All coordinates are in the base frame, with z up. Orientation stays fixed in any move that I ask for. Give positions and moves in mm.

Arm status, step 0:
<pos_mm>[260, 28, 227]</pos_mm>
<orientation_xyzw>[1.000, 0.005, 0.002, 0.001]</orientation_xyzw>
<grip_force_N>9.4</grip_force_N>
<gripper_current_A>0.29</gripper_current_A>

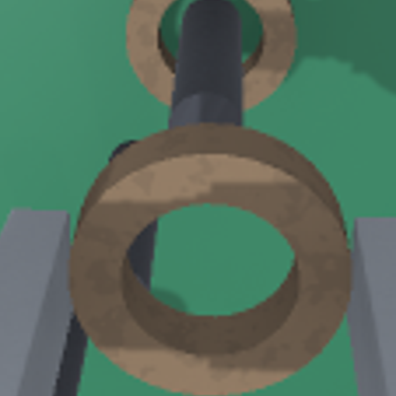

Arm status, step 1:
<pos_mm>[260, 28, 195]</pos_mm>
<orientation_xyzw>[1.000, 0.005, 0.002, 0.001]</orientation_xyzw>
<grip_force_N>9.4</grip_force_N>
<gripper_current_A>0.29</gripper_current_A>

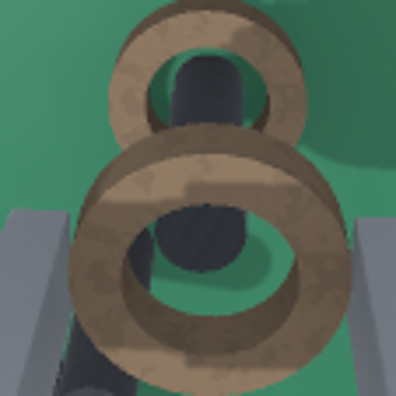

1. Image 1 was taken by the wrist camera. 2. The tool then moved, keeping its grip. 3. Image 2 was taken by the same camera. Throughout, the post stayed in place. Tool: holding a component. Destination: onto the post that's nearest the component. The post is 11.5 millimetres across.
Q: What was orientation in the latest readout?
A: [1.000, 0.005, 0.002, 0.001]
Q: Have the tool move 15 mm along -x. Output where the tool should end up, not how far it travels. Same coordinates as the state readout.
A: [245, 28, 195]
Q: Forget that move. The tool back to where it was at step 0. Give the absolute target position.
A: [260, 28, 227]
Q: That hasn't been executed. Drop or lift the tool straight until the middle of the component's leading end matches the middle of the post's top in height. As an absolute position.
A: [260, 28, 186]
